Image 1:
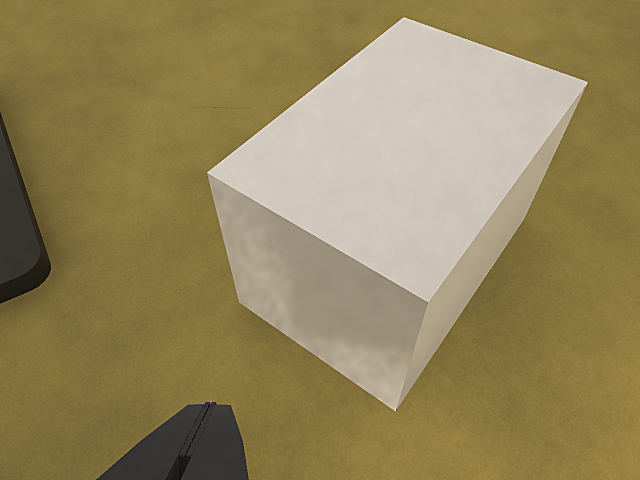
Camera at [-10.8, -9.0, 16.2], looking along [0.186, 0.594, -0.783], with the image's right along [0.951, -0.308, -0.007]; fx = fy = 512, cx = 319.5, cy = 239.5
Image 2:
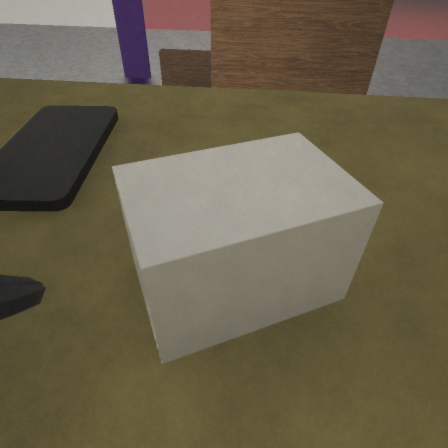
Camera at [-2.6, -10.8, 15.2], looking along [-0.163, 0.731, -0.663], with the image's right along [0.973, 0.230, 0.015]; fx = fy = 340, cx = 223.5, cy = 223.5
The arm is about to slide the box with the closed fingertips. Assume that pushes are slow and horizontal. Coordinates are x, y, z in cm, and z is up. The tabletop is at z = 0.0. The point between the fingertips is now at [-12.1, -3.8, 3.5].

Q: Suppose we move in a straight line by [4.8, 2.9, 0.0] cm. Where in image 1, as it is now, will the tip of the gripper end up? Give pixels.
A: [352, 274]

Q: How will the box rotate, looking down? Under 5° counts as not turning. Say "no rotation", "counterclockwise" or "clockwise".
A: no rotation

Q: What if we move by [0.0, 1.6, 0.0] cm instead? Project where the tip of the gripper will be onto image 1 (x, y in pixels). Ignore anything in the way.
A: [200, 360]

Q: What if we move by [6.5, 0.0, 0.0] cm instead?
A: [447, 341]

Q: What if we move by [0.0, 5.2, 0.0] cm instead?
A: [181, 257]

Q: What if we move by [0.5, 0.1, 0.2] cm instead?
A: [230, 403]
